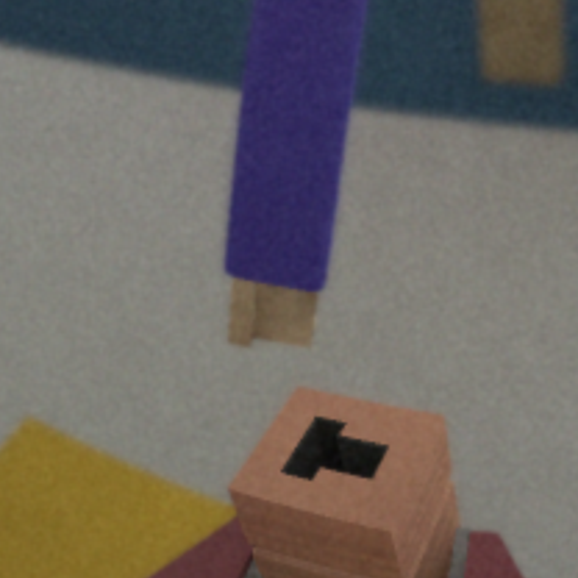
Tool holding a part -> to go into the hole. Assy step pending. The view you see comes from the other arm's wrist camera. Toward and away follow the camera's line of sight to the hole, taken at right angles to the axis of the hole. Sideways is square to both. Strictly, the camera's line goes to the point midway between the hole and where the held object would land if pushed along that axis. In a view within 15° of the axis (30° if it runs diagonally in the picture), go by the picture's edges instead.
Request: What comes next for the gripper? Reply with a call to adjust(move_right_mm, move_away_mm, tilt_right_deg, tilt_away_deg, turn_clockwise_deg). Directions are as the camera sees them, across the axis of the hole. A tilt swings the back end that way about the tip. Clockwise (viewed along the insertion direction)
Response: adjust(2.9, -2.0, -15, -6, 20)
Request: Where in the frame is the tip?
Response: [273, 333]
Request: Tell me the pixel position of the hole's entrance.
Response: [338, 453]
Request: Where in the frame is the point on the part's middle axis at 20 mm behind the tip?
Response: [300, 91]
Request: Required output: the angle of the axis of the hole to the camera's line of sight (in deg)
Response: 44°
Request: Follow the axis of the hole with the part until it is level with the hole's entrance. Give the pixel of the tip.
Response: [300, 443]
